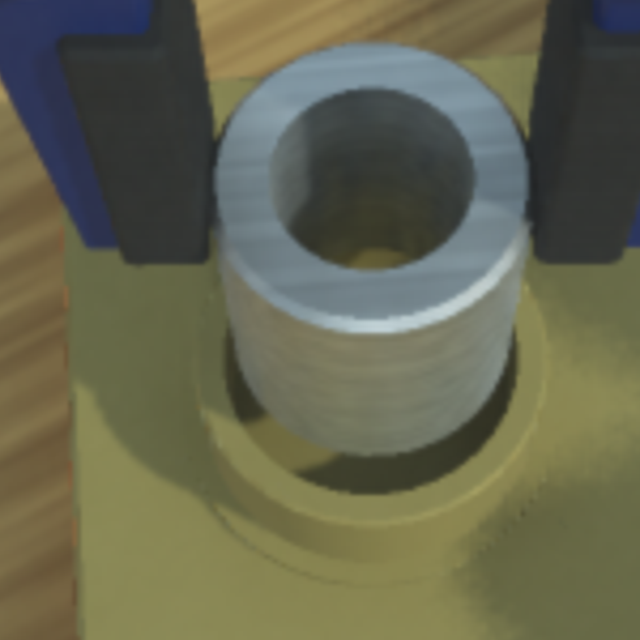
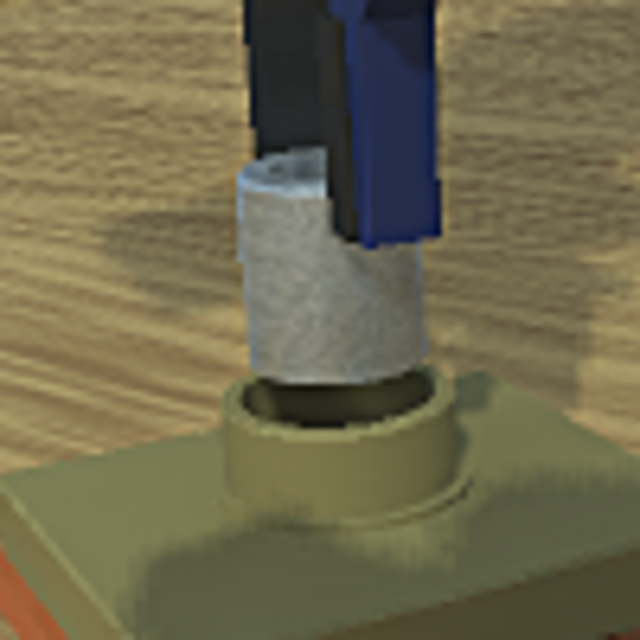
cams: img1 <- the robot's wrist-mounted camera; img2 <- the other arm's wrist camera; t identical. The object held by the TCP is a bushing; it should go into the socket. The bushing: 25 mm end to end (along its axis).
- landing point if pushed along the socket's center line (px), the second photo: [340, 392]
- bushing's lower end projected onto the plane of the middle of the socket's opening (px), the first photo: [371, 350]
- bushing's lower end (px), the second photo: [338, 354]
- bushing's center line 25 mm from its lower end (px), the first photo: [371, 178]
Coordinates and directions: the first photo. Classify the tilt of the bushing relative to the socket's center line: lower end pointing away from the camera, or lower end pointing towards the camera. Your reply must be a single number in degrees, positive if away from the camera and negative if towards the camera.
0
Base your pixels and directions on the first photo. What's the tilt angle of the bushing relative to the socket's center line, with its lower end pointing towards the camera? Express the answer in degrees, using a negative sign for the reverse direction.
0
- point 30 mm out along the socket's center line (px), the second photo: [323, 169]
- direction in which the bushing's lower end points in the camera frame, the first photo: [0.02, 0.33, 0.94]
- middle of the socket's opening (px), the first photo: [370, 355]
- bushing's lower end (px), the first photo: [371, 326]
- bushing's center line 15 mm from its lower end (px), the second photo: [331, 243]
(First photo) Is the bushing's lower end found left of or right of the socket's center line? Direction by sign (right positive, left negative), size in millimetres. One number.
+0.1
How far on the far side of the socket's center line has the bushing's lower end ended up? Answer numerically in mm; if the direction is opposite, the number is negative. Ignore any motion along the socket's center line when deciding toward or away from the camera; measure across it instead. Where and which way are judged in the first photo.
+0.4
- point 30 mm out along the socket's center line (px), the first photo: [369, 185]
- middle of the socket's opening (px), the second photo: [337, 392]
